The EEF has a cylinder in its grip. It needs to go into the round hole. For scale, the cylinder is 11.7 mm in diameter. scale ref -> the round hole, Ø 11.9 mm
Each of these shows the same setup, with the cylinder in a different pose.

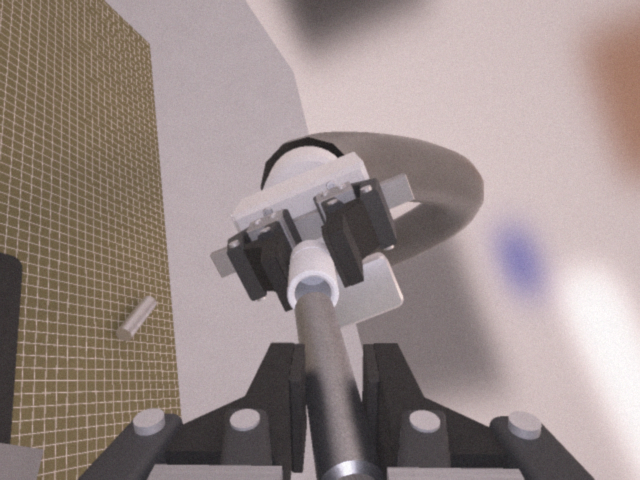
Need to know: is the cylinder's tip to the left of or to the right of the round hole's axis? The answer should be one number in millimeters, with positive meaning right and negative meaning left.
0

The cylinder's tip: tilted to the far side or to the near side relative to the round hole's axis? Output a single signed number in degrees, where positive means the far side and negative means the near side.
-4.6

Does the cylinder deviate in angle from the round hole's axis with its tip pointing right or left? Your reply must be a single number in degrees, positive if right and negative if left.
-5.0

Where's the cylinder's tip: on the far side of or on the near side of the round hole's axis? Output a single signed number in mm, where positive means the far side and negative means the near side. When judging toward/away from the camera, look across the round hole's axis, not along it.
0
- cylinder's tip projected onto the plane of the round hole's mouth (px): (313, 294)
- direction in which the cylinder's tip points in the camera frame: [-0.12, -0.38, 0.92]

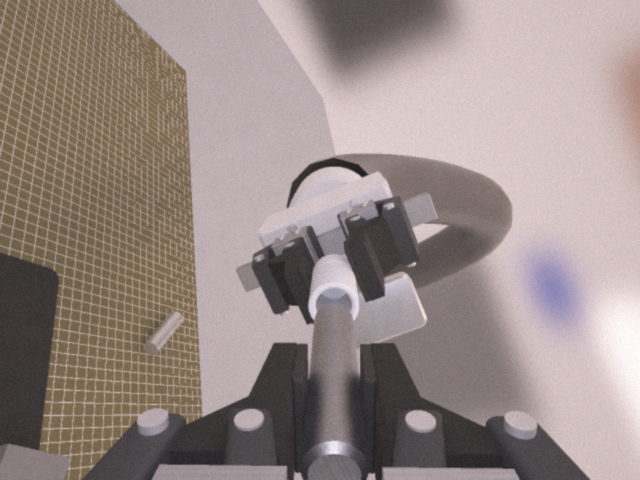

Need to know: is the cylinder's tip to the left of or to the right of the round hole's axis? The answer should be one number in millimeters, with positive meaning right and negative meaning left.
0

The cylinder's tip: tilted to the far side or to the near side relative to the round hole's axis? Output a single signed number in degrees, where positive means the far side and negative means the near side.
0.0

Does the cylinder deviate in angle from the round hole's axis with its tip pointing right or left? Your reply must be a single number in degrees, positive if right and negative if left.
0.0

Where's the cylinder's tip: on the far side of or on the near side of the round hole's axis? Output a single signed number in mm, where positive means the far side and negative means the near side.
0
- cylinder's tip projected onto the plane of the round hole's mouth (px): (333, 306)
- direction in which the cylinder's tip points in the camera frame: [0.03, -0.26, 0.97]

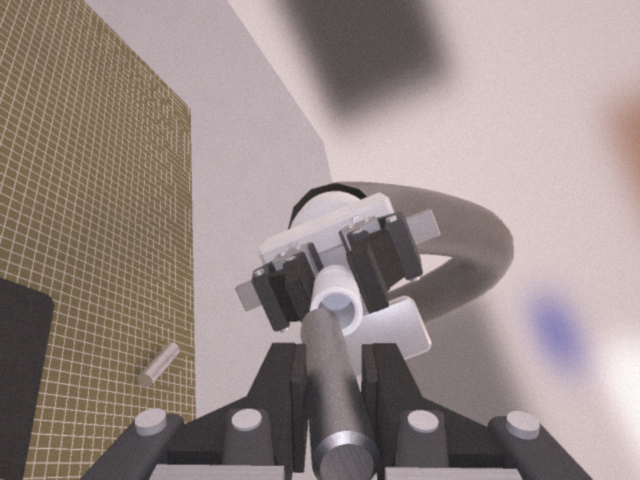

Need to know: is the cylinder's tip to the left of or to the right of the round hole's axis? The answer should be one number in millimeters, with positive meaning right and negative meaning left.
-5

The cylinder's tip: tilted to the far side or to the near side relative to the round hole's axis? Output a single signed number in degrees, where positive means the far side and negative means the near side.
-2.0

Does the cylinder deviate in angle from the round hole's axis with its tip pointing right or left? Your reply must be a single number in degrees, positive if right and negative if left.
-5.9

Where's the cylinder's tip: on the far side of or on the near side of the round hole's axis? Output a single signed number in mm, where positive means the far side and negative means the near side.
+3
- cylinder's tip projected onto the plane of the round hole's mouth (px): (320, 320)
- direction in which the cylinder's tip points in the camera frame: [-0.07, -0.20, 0.98]

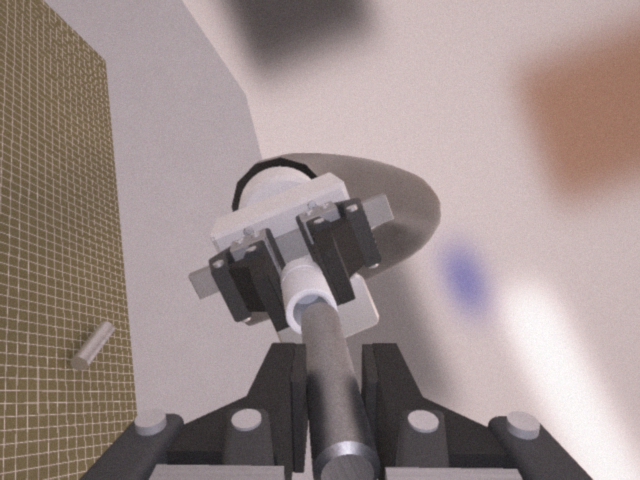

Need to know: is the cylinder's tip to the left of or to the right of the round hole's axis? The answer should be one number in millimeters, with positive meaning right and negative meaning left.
+2

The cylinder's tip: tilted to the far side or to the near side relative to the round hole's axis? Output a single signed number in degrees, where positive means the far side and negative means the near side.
+1.1

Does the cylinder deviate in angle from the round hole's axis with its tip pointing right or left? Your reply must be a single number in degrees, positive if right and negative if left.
+3.5

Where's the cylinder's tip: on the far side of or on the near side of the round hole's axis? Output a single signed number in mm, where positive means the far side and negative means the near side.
0
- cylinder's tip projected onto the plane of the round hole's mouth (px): (317, 310)
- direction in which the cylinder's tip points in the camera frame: [-0.08, -0.26, 0.96]

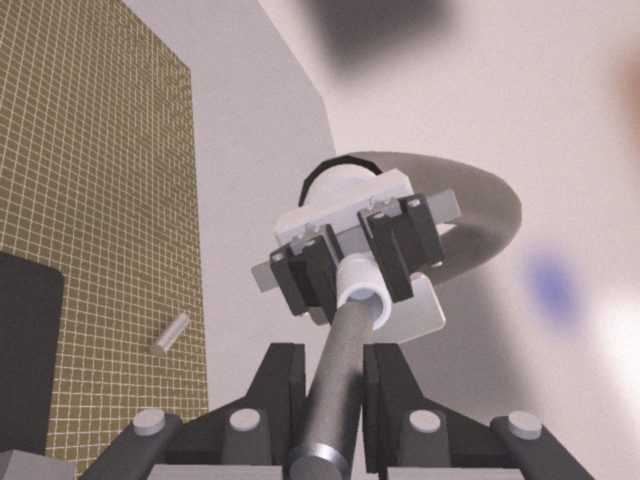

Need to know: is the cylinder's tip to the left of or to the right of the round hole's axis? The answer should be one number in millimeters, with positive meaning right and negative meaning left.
-3

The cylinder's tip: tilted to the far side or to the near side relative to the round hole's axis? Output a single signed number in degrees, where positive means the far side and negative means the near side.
-0.1

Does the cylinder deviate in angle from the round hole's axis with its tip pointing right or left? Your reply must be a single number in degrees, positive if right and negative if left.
+9.1

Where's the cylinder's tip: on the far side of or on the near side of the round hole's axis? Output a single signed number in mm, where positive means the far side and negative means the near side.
+1
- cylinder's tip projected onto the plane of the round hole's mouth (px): (354, 314)
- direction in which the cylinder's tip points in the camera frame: [0.18, -0.28, 0.94]

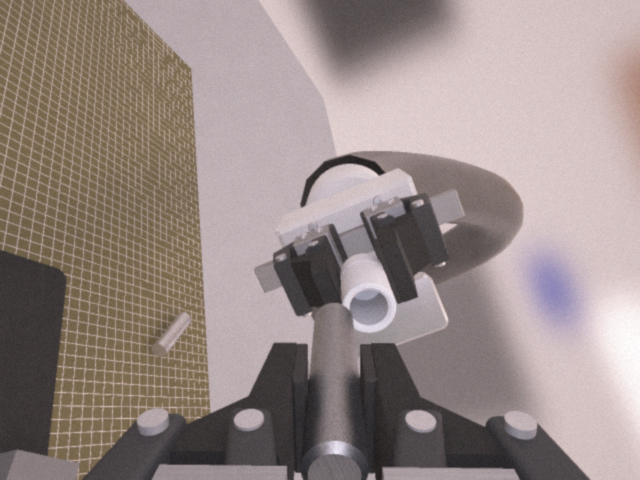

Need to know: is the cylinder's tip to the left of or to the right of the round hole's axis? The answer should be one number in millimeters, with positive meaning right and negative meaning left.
-11

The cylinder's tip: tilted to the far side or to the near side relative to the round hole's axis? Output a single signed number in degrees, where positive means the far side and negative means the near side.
0.0

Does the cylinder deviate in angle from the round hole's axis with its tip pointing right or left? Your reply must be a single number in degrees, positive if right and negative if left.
0.0

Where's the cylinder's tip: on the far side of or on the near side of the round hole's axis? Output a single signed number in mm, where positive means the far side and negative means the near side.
+1
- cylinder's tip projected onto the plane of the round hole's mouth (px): (333, 316)
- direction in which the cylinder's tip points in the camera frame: [0.03, -0.26, 0.97]
